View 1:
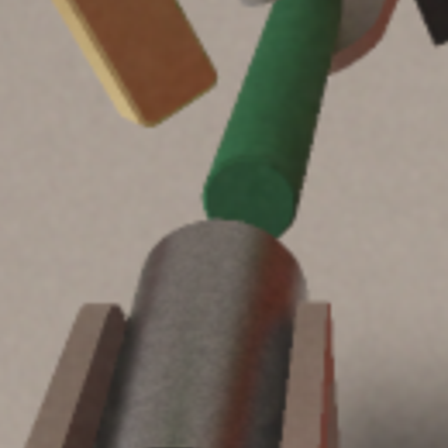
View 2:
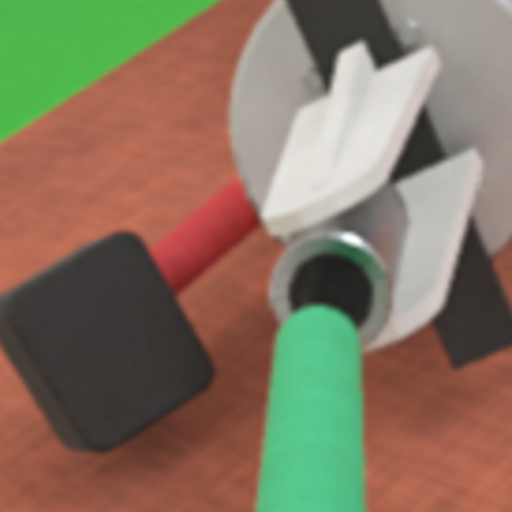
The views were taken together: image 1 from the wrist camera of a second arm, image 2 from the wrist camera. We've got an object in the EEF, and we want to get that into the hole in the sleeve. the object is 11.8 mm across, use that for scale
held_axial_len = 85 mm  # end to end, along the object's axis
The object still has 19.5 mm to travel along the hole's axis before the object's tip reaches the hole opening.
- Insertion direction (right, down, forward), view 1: [-0.05, 0.60, -0.80]
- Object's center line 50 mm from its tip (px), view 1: (289, 69)
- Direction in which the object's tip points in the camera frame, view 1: [-0.09, 0.54, -0.84]
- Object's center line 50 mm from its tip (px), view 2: (311, 490)
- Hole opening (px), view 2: (331, 296)
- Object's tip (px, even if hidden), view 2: (317, 347)
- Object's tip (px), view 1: (249, 202)
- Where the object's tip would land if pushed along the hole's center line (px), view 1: (235, 287)

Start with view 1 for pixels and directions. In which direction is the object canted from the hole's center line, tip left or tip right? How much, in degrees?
Left, 3°

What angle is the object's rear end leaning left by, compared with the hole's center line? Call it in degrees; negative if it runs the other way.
-3
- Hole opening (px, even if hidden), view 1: (223, 292)

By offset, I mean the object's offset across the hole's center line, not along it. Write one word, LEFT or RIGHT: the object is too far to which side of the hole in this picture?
RIGHT

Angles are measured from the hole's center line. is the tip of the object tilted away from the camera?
no

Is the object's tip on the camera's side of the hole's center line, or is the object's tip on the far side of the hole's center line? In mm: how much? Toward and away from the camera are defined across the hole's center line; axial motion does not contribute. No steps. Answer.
Camera's side, 0.9 mm

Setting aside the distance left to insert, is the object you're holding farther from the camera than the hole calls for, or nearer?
Nearer
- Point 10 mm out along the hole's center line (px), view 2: (324, 316)
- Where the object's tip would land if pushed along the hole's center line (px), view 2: (331, 305)

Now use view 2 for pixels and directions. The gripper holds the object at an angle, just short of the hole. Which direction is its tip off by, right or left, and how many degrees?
Left, 5 degrees

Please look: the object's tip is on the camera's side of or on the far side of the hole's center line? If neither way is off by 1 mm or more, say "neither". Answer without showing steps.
Far side
